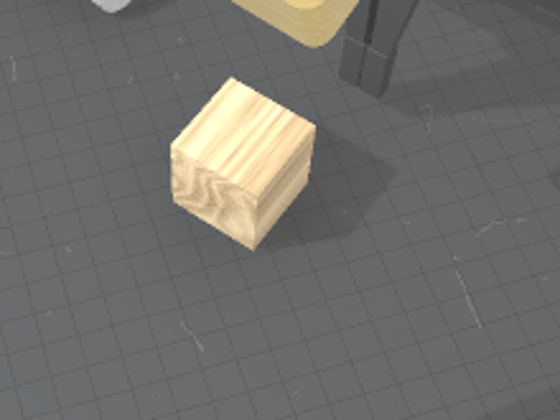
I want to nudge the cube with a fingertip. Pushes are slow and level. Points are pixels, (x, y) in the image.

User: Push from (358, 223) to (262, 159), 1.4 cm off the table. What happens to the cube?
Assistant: It slides, and turns counterclockwise by about 25° (seen from above).
